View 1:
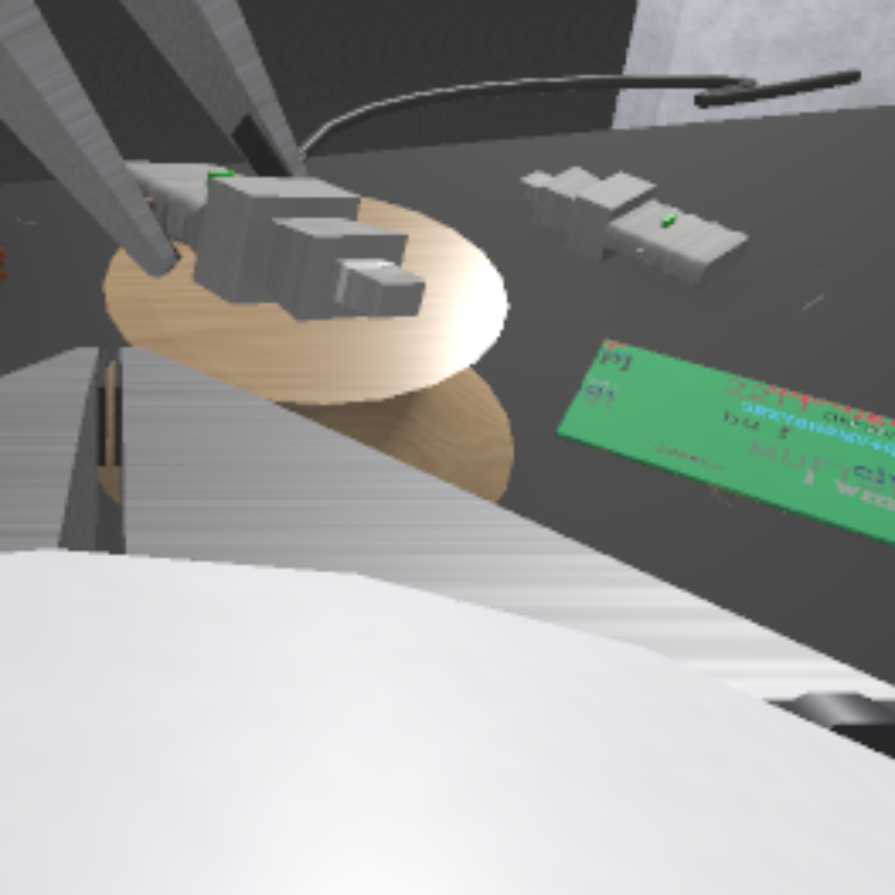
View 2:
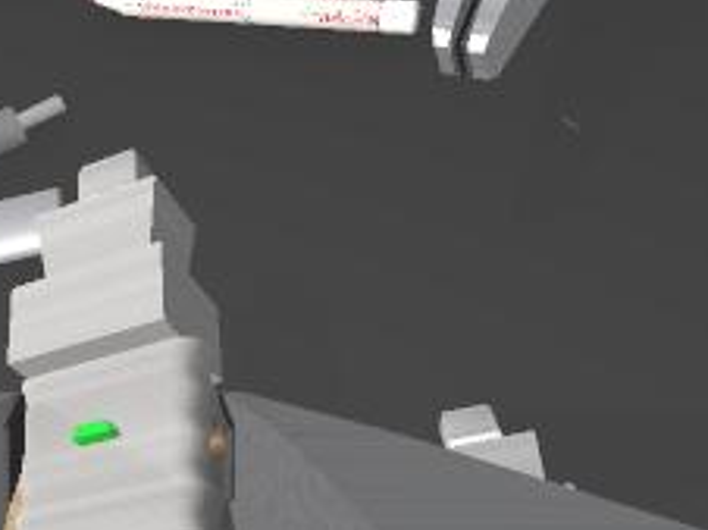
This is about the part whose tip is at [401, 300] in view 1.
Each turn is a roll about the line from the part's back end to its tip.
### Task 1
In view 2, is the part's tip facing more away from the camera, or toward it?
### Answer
away
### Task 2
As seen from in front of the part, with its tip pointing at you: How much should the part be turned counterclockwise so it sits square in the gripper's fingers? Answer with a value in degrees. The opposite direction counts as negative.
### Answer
28
